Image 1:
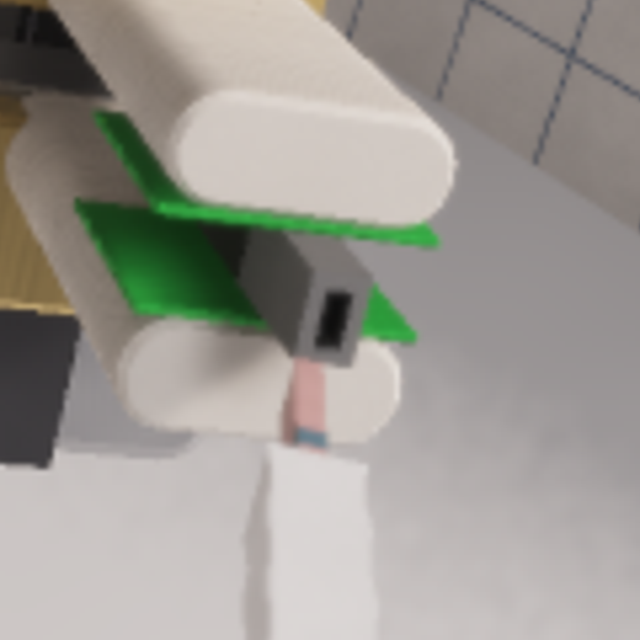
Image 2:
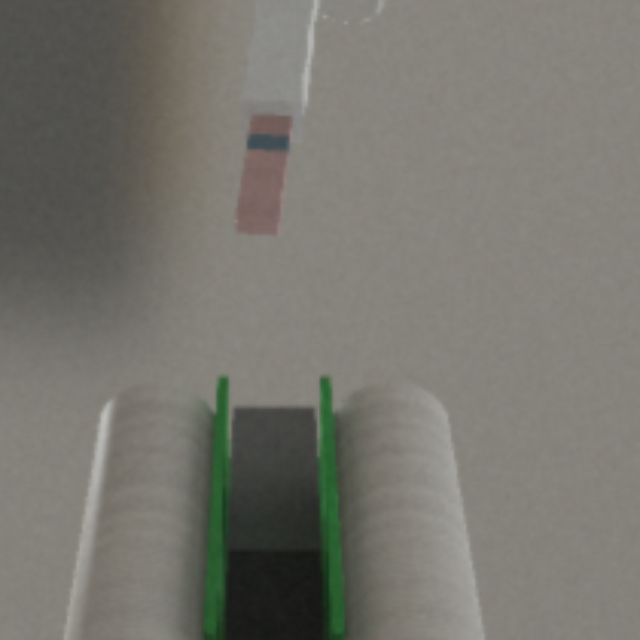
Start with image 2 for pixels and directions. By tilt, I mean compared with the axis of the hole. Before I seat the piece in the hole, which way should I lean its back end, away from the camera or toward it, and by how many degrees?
Away from the camera, by 15 degrees.
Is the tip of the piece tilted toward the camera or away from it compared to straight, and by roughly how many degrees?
Away from the camera, 15°
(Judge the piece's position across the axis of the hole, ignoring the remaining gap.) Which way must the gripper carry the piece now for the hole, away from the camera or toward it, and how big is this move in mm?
Away from the camera, 8.4 mm.
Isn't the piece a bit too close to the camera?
Yes
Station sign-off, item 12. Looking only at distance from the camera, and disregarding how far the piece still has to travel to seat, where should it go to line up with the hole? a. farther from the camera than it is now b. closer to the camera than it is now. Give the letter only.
a
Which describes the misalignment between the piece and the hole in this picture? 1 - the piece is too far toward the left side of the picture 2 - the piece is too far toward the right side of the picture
1
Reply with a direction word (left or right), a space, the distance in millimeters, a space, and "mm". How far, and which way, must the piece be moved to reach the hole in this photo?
right 1.8 mm
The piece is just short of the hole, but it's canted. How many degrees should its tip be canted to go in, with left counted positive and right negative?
-5°
